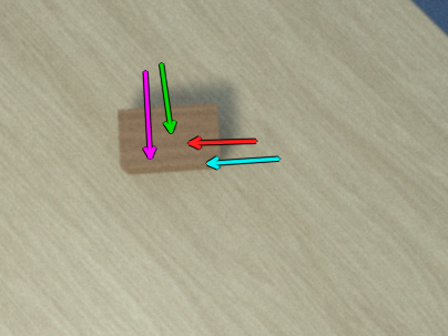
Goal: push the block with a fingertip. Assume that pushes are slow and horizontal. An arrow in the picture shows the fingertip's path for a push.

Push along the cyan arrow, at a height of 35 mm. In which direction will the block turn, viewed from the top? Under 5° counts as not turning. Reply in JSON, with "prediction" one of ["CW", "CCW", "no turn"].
{"prediction": "CW"}

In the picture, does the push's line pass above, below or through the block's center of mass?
Below it

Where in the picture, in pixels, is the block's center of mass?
[170, 140]

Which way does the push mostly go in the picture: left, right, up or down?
left

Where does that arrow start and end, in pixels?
From [278, 158] to [208, 163]
